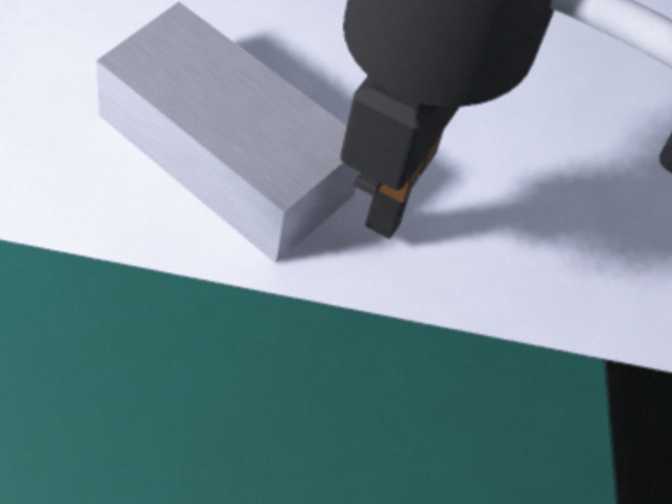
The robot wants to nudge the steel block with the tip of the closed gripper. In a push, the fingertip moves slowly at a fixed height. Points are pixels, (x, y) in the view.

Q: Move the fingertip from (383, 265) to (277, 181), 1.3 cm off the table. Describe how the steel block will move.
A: It slides along with almost no turn.
